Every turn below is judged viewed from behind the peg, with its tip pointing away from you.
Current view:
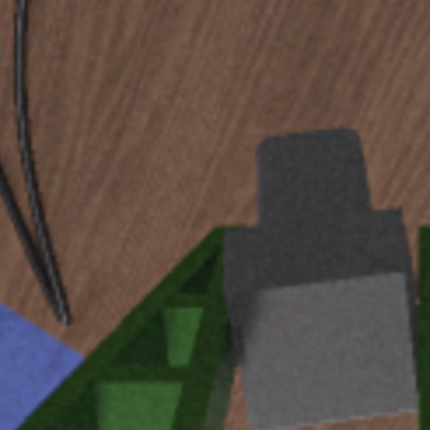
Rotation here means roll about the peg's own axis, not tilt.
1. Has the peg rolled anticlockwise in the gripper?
yes
